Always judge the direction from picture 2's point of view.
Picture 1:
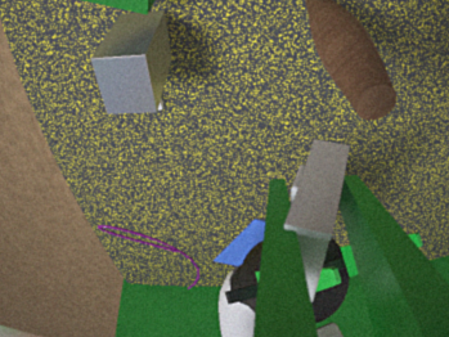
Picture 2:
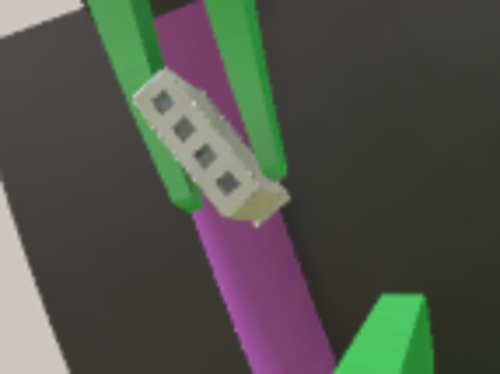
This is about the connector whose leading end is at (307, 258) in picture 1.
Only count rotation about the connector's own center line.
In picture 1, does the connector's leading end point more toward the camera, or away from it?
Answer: Away
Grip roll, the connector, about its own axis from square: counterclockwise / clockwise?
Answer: Counterclockwise
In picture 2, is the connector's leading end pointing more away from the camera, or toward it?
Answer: Toward
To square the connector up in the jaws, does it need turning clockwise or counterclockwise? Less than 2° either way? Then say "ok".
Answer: Clockwise
